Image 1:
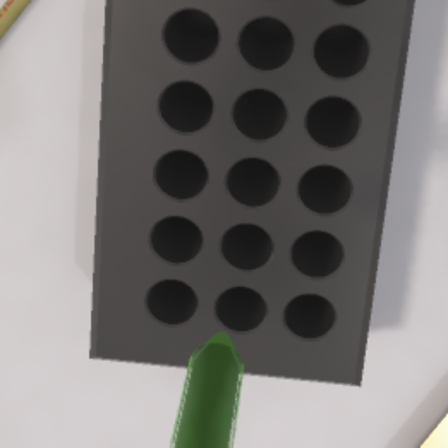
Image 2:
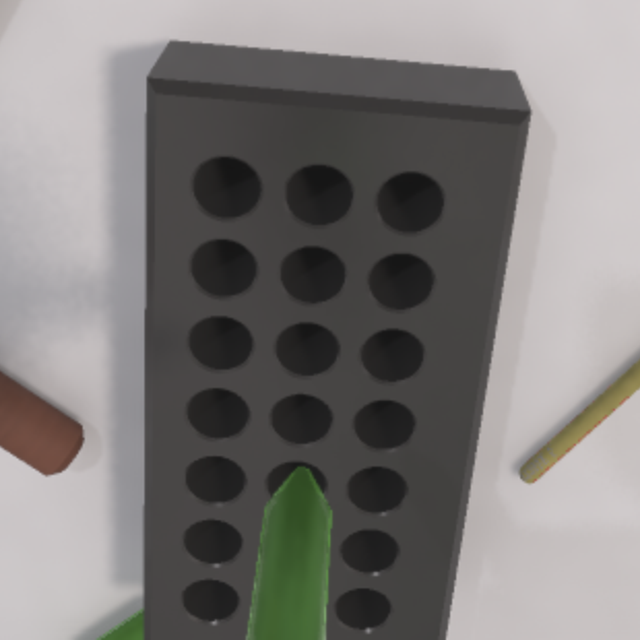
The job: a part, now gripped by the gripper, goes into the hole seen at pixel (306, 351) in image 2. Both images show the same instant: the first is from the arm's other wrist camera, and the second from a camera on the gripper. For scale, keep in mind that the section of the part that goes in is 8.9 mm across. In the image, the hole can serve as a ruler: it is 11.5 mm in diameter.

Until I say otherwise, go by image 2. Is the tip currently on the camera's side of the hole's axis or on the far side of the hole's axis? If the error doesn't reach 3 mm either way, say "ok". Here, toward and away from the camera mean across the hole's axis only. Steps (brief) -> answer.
Image 2: tip at (302, 473), hole at (306, 351)
Image 1: tip at (221, 337), hole at (253, 183)
Let g be the gap along the axis, d the offset away from image 2's camera, and s the offset to the right in image 2
s ≈ 1.2 mm
In image 2 it looks 16.7 mm out along the axis: 0.57 g + 0.82 d = 16.7
In image 1 it looks 26.3 mm out along the axis: 0.42 g - 0.9 d + 0.05 s = 26.3
Solving: g = 42.6 mm, d = -9.3 mm
So: camera's side
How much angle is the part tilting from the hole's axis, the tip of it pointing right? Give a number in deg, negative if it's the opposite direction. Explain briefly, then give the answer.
Tip at (302, 473)
20 mm back along its center line: (290, 586)
If it were straight, that would be at (291, 586)
The difference has a component of 0.0 px left
At about 8.25 px/mm, that's 0.0 / 8.25 = 0.0 mm
Its rear end leans asin(0.0 / 20) = 0° that way
So: 0
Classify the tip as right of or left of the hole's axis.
right
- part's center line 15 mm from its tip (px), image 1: (210, 396)
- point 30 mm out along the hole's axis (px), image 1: (240, 253)
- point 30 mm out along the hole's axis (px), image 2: (294, 463)
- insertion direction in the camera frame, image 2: [-0.02, -0.38, 0.92]
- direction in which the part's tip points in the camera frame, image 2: [-0.02, -0.39, 0.92]
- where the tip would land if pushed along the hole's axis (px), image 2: (317, 309)
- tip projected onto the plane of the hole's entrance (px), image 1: (243, 220)
